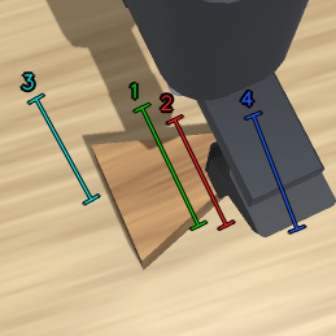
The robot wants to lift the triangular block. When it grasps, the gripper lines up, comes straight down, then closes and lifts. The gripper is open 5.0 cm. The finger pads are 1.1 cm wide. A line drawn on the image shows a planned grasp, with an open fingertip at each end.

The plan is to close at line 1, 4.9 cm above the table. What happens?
The fingers miss it, and close on air.
